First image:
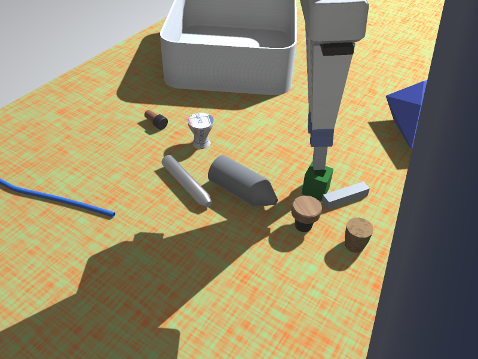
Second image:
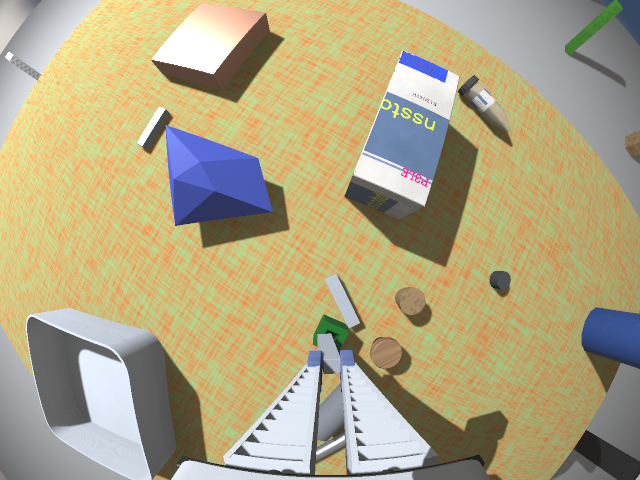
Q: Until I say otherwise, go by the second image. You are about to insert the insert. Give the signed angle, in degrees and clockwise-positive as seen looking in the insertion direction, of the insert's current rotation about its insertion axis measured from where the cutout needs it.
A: -25°
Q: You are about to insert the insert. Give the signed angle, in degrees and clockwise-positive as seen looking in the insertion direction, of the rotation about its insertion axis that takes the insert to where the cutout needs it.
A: +25°
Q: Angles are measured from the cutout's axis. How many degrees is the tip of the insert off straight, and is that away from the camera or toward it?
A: 5°, toward the camera
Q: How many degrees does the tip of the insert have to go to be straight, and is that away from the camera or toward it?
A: 5°, away from the camera
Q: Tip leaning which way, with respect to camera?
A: Toward the camera.
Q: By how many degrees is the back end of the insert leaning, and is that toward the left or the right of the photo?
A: 5°, toward the right.
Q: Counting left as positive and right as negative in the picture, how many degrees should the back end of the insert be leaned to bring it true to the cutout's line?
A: 5°
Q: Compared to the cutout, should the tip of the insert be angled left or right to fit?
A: Right.
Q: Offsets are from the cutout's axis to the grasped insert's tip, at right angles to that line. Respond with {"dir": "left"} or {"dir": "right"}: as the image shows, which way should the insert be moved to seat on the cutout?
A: {"dir": "right"}
